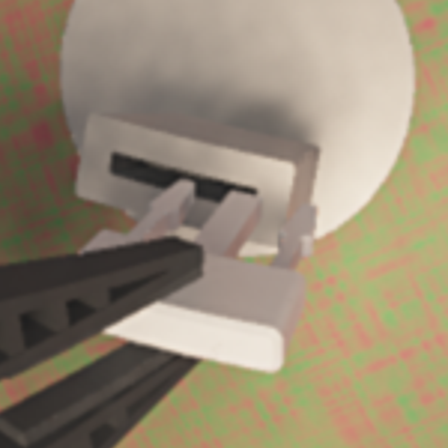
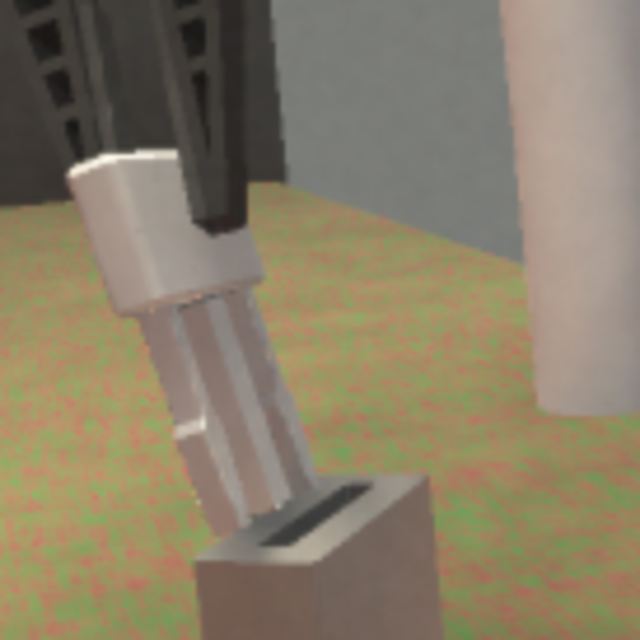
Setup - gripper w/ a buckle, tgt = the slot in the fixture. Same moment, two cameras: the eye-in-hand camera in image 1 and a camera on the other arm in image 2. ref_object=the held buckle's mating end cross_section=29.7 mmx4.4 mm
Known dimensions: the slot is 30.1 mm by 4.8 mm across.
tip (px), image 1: [247, 203]
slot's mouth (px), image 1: [181, 181]
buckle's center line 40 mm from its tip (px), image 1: [175, 304]
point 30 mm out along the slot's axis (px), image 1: [136, 198]
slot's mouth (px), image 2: [319, 513]
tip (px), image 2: [269, 510]
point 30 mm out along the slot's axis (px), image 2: [298, 294]
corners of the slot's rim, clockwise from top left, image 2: [255, 547], [345, 484], [377, 484], [289, 547]
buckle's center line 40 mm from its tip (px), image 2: [167, 213]
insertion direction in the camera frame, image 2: [0.07, 0.99, 0.15]
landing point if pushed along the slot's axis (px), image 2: [273, 544]
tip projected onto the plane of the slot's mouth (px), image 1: [250, 200]

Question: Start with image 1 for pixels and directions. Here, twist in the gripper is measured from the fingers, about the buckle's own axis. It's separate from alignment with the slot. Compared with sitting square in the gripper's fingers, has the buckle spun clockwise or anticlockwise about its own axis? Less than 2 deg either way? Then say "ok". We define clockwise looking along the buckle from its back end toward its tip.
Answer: clockwise

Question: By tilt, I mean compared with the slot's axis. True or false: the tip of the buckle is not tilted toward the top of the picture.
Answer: False

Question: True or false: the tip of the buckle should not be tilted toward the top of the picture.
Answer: True

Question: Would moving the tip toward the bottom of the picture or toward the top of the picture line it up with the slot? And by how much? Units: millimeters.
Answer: up, 2.6 mm

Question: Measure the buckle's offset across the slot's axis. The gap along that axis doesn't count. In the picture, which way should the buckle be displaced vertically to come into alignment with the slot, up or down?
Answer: Up

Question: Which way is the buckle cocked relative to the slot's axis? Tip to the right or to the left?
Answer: right

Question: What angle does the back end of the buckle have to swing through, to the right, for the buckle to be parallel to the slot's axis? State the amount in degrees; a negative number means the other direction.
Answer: 6

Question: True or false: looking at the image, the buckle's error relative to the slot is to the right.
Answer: True

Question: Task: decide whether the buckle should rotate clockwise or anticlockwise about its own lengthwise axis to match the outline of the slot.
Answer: clockwise

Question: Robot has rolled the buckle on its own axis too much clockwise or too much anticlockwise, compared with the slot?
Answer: anticlockwise

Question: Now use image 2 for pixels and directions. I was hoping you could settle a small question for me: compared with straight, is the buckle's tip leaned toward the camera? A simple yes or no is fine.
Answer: Yes

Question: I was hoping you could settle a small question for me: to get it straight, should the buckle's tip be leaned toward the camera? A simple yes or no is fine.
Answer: No

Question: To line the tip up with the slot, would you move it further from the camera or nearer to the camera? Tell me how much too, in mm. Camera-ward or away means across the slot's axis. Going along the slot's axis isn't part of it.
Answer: further, 12.5 mm
